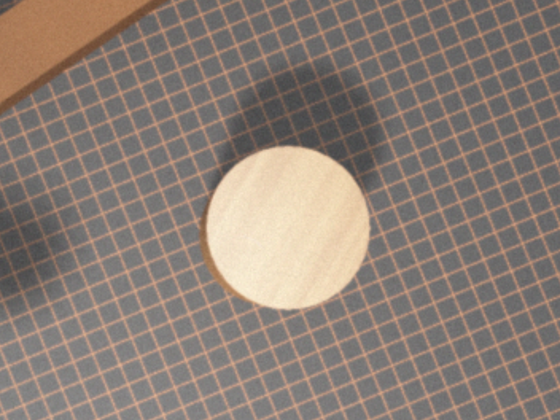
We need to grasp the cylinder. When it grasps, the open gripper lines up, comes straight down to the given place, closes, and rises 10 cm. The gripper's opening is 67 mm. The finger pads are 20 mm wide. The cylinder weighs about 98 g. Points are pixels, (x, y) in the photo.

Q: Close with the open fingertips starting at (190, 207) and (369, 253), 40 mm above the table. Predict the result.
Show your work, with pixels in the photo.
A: Way in: clear.
The fingers overlap it by 28 mm from their tips.
Width at the pads: 55 mm
Once gripped, the pads press on it head-on.
Weight: about 98 g
Center of mass: (278, 231), 0 mm horizontally from the middle of where it's gripped
The pads can hold that.
Answer: It's held firmly, and lifts cleanly.
